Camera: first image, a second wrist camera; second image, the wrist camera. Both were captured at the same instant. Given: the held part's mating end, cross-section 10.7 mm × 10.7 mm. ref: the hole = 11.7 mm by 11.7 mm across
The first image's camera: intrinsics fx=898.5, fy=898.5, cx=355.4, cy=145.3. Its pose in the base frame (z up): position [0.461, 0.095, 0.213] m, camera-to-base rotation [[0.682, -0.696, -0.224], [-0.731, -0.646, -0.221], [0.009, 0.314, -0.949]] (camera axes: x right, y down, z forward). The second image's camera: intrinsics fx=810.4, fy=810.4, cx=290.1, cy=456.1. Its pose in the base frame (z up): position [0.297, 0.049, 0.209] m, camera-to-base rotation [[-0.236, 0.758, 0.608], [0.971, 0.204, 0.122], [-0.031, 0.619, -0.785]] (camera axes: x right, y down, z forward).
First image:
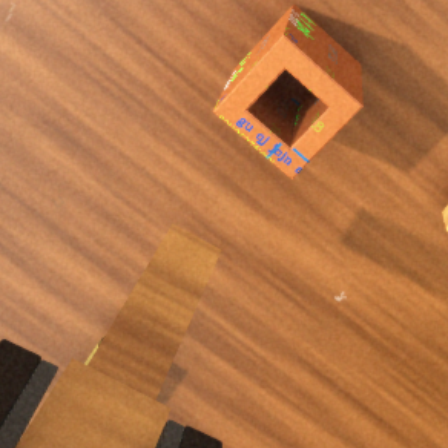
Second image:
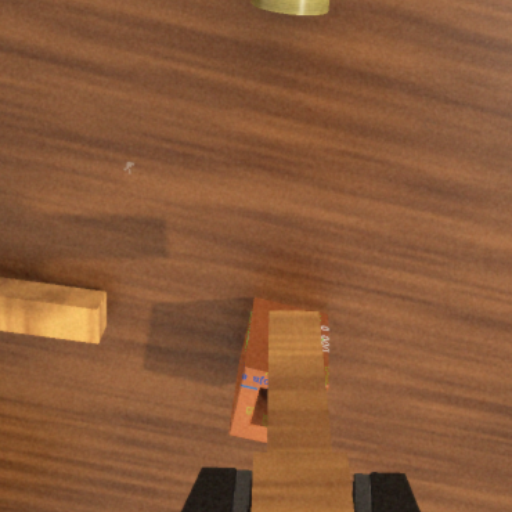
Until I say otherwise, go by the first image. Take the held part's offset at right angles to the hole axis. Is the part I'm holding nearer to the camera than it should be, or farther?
It's farther than it should be.
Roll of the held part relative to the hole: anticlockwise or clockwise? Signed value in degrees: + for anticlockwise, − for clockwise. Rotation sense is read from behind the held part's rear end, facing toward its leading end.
13
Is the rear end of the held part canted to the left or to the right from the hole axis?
Left
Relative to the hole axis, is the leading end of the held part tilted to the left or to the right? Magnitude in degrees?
3° right
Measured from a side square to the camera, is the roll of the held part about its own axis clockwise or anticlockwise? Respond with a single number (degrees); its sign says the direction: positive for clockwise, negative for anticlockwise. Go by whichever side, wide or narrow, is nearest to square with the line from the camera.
2
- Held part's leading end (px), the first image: [185, 257]
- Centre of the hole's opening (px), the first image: [287, 109]
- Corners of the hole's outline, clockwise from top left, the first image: [285, 69], [328, 108], [290, 148], [246, 111]
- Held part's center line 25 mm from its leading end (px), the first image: [152, 321]
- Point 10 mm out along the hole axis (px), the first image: [284, 123]
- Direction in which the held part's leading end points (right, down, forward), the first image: [0.04, -0.31, 0.95]
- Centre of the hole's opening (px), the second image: [277, 411]
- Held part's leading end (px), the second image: [293, 332]
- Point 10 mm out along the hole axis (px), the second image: [275, 434]
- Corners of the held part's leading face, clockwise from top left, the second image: [268, 310], [318, 310], [317, 353], [269, 353]
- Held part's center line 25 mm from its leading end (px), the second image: [295, 394]
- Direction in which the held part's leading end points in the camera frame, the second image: [-0.02, -0.60, 0.80]
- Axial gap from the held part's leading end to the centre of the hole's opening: 15 mm
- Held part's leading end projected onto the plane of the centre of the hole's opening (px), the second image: [295, 299]
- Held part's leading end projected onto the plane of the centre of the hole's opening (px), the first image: [197, 226]
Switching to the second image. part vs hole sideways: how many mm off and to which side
3 mm, right
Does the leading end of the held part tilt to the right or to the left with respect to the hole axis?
Left
